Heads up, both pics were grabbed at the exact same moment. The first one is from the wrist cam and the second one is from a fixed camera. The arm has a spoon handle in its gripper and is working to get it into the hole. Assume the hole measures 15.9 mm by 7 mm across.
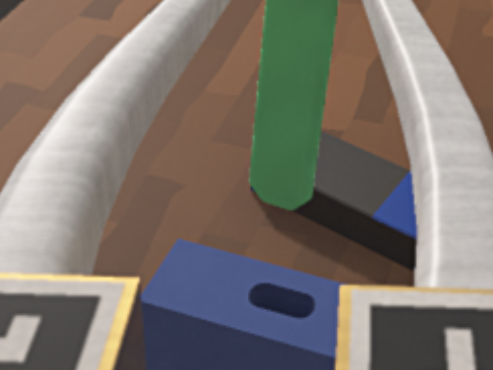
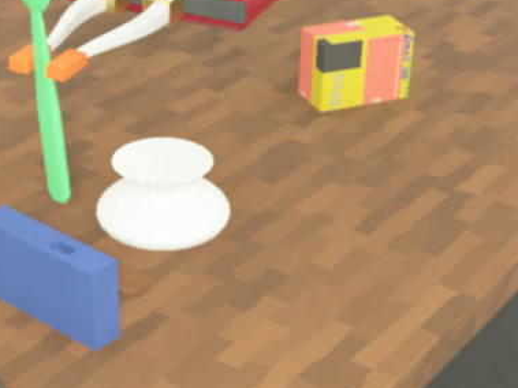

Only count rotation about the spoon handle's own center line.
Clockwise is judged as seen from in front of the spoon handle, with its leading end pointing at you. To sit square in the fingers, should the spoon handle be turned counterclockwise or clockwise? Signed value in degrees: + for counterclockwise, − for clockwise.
-18

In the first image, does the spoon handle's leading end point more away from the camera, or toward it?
Away
